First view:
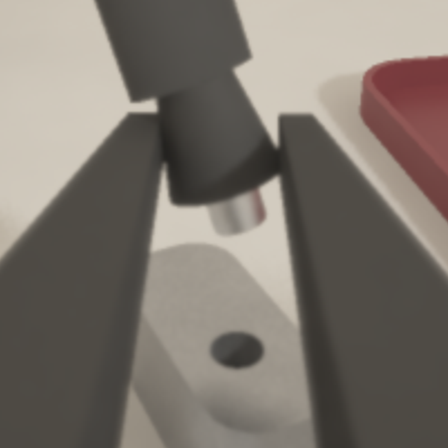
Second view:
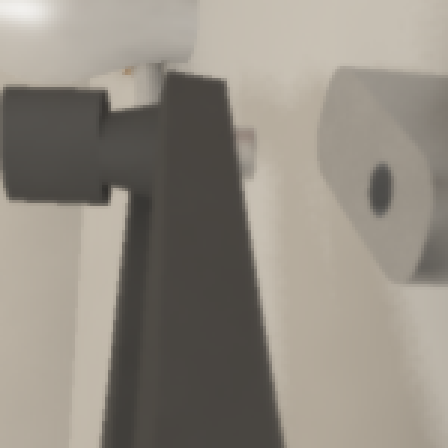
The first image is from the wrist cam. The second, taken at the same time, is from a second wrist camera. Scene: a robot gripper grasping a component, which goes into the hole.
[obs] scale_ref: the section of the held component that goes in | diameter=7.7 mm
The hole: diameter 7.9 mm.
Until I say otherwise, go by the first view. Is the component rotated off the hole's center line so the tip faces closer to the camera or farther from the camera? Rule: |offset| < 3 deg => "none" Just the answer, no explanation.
closer
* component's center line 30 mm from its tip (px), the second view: [46, 145]
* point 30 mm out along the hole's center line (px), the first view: [240, 165]
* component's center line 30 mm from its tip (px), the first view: [171, 14]
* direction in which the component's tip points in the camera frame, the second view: [0.99, 0.04, -0.15]
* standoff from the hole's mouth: 18.3 mm

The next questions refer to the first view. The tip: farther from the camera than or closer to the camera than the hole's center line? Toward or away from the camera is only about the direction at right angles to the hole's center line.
farther

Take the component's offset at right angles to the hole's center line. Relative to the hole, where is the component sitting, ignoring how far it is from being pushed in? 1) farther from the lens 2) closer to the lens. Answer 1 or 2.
1
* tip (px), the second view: [254, 154]
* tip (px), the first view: [241, 223]
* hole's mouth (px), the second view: [380, 189]
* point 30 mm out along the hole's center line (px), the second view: [175, 176]
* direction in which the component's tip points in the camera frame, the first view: [0.30, 0.92, 0.25]
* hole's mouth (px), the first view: [237, 349]

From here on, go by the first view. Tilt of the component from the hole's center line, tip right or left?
right

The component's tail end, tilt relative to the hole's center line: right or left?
left
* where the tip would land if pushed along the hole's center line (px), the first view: [239, 329]
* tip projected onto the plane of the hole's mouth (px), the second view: [375, 162]

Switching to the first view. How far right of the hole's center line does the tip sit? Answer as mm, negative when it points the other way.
0.3

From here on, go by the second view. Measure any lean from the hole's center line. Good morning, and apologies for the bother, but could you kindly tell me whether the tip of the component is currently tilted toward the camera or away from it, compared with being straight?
Toward
